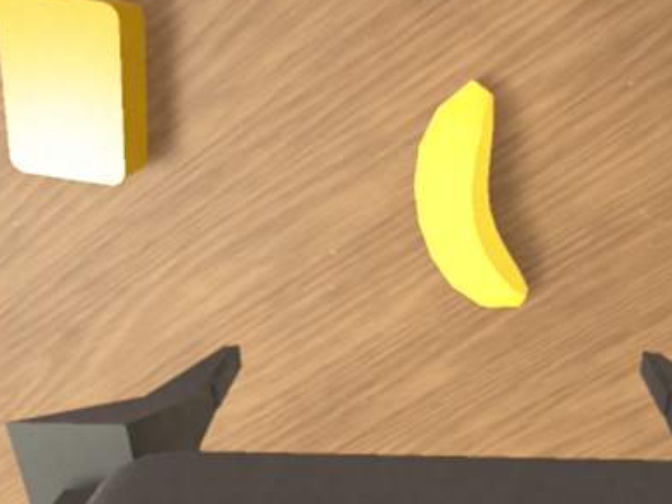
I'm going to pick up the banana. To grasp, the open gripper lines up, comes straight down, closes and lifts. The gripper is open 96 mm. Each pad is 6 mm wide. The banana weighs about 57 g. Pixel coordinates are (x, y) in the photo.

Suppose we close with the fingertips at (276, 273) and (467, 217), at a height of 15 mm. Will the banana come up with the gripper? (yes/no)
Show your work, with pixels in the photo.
Way in: a finger hits the banana at (469, 222).
Answer: no
